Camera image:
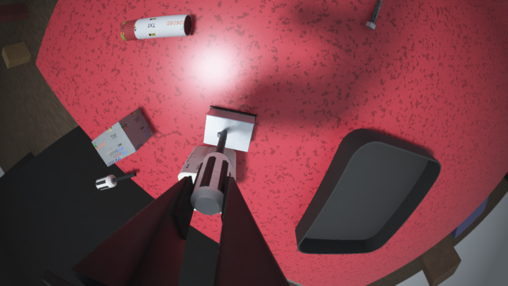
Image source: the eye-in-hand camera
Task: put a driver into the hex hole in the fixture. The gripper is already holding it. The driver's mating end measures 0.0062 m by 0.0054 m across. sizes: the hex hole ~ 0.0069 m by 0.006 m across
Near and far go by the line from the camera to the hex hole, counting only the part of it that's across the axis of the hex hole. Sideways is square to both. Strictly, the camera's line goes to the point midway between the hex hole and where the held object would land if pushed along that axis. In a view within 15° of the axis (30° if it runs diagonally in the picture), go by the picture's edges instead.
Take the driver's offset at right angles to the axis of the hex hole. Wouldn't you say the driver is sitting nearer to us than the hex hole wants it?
Yes
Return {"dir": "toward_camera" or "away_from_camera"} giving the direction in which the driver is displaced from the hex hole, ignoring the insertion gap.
{"dir": "toward_camera"}
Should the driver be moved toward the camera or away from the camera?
away from the camera
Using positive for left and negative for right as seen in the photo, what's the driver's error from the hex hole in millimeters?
-2 mm
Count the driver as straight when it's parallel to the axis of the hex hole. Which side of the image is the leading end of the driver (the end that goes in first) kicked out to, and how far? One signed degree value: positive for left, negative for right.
3°
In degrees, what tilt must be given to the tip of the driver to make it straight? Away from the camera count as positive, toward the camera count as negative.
-4°
